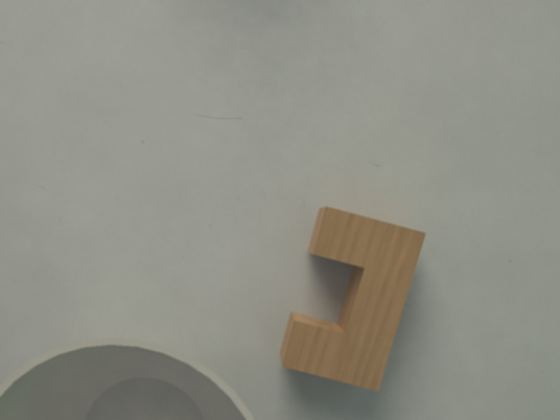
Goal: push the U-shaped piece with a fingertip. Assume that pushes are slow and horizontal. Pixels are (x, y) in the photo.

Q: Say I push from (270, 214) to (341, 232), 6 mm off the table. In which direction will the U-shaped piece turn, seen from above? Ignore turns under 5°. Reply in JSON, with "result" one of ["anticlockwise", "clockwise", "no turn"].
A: {"result": "clockwise"}
